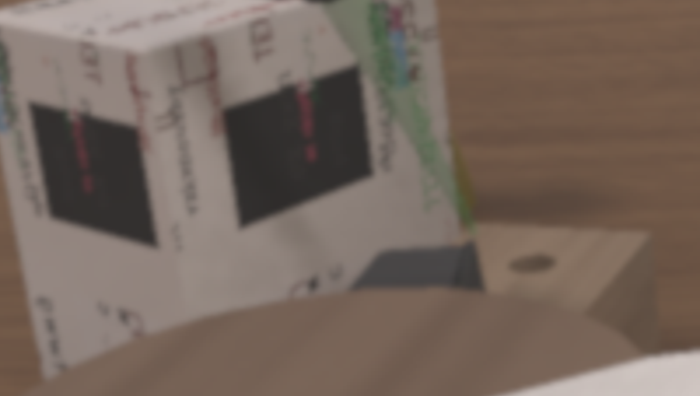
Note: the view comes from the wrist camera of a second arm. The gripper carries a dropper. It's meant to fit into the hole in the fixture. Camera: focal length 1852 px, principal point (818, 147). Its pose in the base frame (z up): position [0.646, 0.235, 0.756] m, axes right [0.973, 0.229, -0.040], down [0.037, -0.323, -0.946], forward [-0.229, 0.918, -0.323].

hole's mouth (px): (532, 263)
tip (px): (474, 232)
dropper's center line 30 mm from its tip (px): (386, 75)
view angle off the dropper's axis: 57.6°
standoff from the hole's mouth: 9 mm
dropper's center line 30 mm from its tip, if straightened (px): (453, 39)
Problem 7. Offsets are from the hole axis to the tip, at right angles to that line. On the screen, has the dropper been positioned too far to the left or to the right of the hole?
It has been positioned too far to the left.
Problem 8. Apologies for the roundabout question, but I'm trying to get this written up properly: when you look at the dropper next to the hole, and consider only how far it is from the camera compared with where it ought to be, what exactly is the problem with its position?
It's too close to the camera
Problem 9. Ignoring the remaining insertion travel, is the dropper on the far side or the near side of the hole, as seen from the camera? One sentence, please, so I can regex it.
It is on the near side.
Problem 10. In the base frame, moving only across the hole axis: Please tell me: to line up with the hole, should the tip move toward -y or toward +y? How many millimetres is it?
+y, 9 mm
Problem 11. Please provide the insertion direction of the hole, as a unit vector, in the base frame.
[0.00, 0.00, -1.00]
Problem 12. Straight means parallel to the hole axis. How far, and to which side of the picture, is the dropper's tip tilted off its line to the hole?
18.7° to the right
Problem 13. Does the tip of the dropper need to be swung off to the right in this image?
No.
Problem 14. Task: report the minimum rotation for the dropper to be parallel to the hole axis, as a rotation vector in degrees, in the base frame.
[-20, 12, 0]
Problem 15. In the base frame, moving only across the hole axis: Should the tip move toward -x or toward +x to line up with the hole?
+x
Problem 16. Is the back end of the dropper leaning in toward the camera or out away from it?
toward
